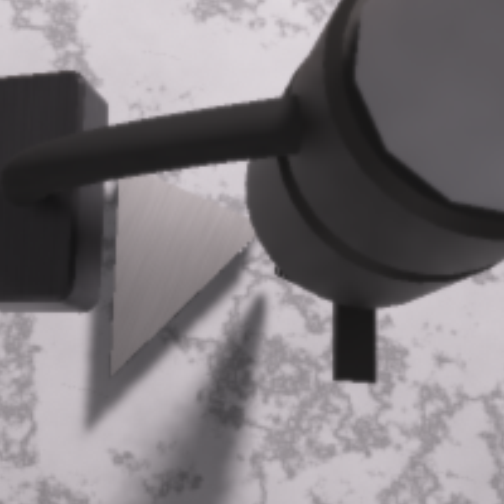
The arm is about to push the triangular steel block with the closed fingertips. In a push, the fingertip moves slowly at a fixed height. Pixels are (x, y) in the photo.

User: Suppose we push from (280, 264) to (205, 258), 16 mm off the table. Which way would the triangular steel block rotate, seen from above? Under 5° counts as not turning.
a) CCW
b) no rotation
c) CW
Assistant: a
